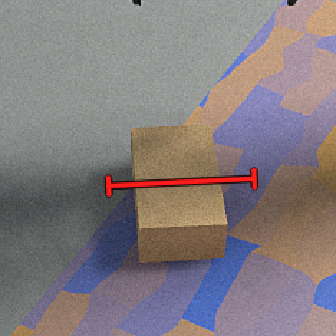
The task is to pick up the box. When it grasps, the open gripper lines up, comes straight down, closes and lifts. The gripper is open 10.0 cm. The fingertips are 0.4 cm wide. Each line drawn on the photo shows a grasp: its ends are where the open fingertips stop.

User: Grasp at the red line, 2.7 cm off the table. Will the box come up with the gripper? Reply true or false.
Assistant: true
